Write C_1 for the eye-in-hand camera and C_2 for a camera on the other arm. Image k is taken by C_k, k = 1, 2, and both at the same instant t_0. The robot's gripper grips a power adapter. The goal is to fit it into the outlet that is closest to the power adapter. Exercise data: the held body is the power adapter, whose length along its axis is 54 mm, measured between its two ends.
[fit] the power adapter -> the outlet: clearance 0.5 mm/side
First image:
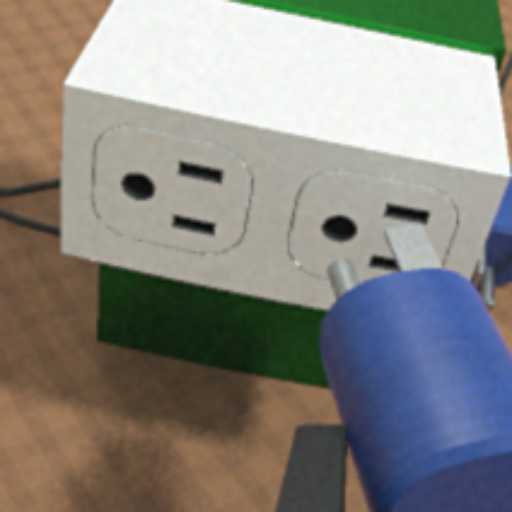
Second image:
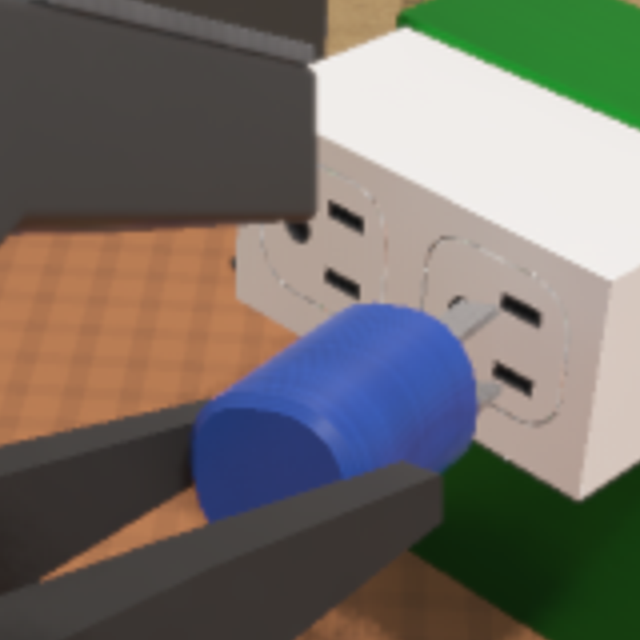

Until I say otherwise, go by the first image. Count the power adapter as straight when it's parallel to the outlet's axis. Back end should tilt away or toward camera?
away
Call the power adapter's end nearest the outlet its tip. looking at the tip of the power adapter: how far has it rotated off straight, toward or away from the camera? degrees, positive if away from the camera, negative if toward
+5°
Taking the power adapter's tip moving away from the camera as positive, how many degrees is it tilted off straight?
5°
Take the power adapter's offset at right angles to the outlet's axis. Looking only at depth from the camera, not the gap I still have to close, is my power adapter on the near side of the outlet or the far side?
It's on the near side.
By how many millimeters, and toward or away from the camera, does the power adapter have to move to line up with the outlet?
2 mm away from the camera.
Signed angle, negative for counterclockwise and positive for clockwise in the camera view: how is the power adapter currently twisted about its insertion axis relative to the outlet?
-13°
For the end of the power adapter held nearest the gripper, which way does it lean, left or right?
right
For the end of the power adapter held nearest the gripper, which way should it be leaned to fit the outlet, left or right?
left
